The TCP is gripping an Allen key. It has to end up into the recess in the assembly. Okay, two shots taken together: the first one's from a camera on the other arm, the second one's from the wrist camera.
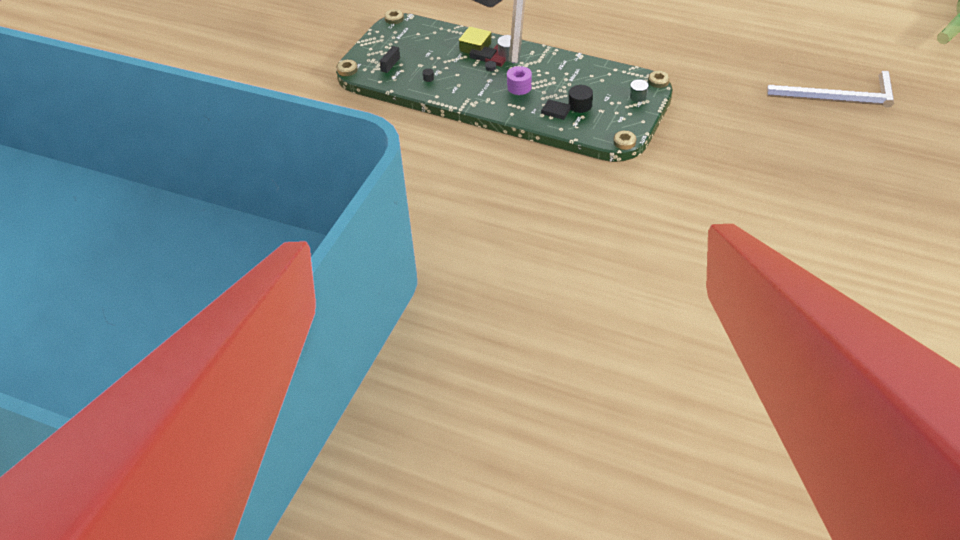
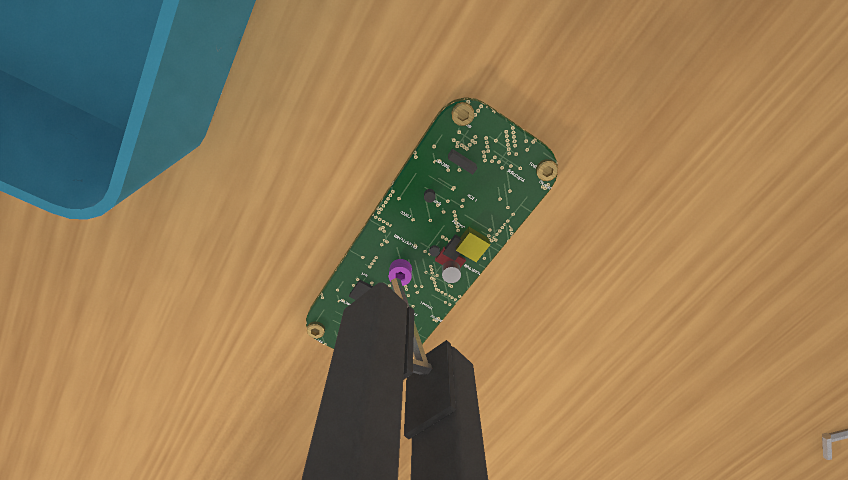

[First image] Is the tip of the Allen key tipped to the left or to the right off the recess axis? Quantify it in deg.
left, 6°
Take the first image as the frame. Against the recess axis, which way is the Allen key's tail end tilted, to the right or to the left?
right
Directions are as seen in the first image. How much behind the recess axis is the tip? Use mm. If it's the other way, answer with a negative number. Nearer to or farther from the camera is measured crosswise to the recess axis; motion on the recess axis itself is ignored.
-1.4
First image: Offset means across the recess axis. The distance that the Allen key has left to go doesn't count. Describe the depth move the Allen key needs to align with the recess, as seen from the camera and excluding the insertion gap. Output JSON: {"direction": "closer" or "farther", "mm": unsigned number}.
{"direction": "farther", "mm": 1.4}
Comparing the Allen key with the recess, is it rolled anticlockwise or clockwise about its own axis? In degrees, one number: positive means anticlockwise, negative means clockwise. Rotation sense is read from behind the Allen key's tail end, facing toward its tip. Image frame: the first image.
-2
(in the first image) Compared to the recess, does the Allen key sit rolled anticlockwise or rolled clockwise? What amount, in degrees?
clockwise, 2°
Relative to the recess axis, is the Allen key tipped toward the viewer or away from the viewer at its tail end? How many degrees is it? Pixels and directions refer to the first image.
away, 16°
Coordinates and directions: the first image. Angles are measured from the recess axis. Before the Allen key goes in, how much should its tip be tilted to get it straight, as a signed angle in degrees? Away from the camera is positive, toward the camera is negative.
+16°
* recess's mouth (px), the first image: [519, 73]
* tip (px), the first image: [514, 61]
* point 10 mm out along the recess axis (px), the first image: [518, 45]
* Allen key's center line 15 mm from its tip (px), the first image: [518, 11]
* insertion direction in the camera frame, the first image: [0.04, 0.67, 0.74]
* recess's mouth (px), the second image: [400, 276]
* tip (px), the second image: [395, 281]
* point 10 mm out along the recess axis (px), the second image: [398, 294]
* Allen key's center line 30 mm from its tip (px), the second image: [418, 353]
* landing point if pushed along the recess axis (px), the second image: [396, 272]
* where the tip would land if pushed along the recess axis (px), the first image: [514, 76]
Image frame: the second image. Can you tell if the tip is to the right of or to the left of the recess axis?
left
